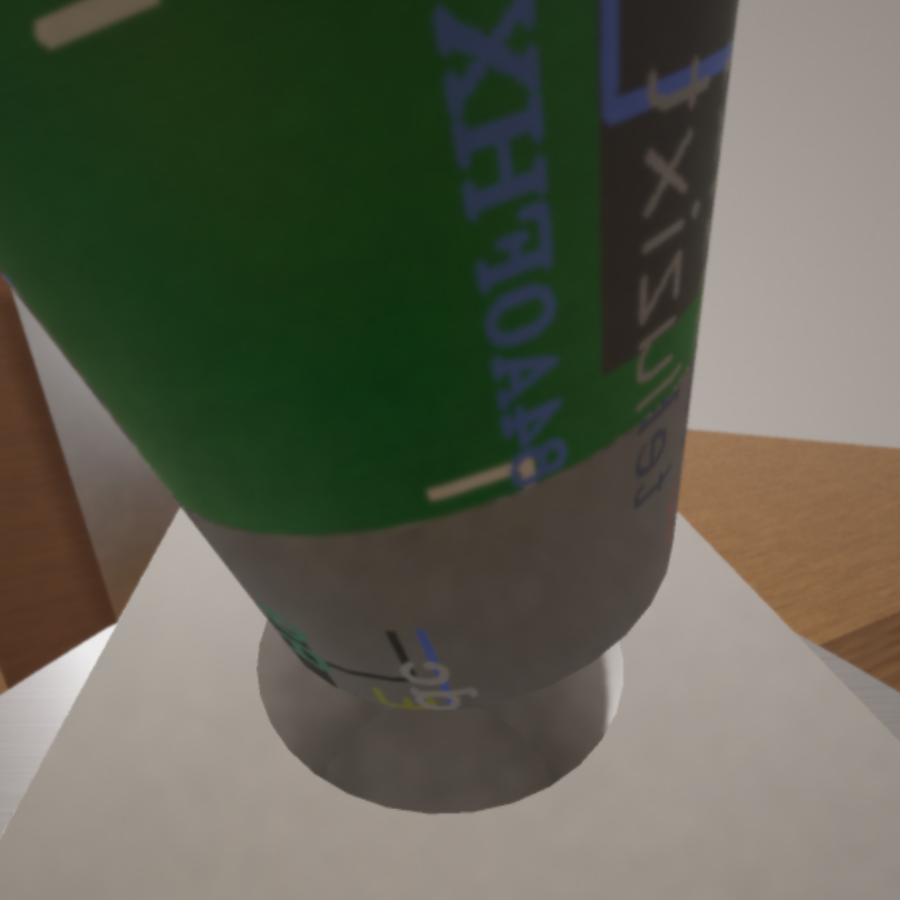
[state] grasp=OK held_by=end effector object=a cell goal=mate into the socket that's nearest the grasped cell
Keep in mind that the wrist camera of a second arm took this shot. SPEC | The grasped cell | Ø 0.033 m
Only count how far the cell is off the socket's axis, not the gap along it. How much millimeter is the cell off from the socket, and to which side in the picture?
1.4 mm to the right

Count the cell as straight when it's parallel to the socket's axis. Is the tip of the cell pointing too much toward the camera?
No

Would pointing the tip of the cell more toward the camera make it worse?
No

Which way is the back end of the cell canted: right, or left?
It's canted left.
